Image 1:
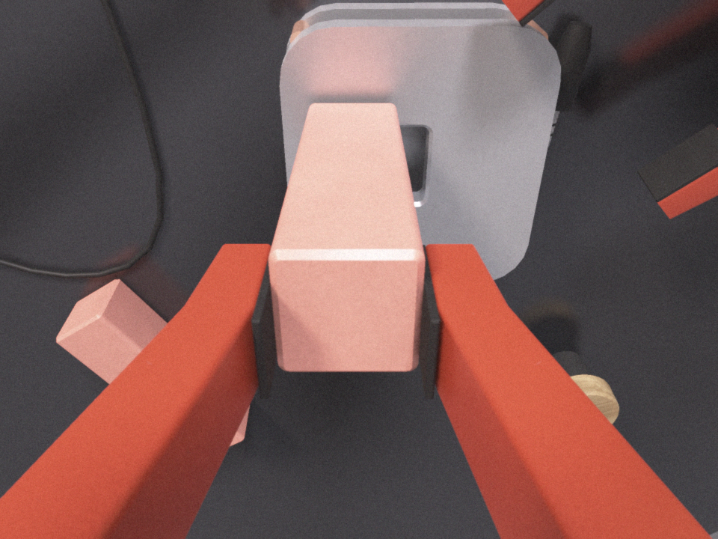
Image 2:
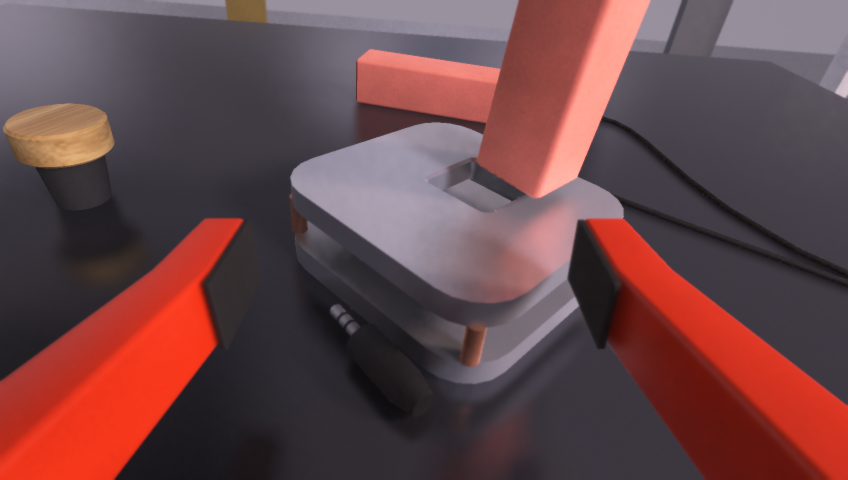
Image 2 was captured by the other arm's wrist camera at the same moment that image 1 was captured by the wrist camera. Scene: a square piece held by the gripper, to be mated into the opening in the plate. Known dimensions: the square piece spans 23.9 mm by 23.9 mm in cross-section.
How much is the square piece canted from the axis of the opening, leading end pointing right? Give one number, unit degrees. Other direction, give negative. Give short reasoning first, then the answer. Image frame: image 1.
Leading end at [352, 144]
50 mm back along its center line: [350, 222]
If it were straight, that would be at [355, 241]
The difference has a component of 3.5 px left
At about 4.72 px/mm, that's 3.5 / 4.72 = 0.7 mm
Its back end leans asin(0.7 / 50) = 1° that way, so its leading end points right
=> 1
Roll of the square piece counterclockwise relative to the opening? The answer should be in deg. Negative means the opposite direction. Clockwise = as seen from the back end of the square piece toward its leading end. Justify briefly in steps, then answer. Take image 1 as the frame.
Across its leading end, its midline runs from [314, 144] to [391, 144]
Matched to the opening, that would run from [314, 144] to [391, 144]
So it's rolled about 0°
=> 0
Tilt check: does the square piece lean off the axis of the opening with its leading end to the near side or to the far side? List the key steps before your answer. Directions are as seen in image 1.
Leading end at [352, 144]
50 mm back along its center line: [350, 222]
If it were straight, that would be at [355, 241]
The difference has a component of 18.1 px to the near side
At about 4.02 px/mm, that's 18.1 / 4.02 = 4.5 mm
Its back end leans asin(4.5 / 50) = 5° that way, so its leading end points to the far side
=> far side
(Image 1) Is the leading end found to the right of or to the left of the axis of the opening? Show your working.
Leading end at [352, 144], opening at [386, 167]
Gap along the axis ≈ 4.7 mm
Pushed straight in, it lands at [352, 137]
Its miss has a component of 30.8 px left
Scale that way ≈ 3.41 px/mm
Offset = 30.8 / 3.41 = 9.0 mm
=> left
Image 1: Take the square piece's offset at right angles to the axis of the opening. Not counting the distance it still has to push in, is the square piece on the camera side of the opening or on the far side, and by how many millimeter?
On the camera side, 10.4 mm.
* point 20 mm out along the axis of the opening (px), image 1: [390, 200]
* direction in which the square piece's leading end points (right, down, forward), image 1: [0.00, -0.51, 0.86]
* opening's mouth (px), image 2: [480, 182]
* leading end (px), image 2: [526, 171]
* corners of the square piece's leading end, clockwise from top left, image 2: [478, 165], [518, 148], [572, 178], [534, 199]
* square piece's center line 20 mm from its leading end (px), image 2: [546, 112]
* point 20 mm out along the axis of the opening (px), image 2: [490, 122]
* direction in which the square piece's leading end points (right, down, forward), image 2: [-0.16, 0.77, 0.61]
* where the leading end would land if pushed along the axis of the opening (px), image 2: [523, 185]
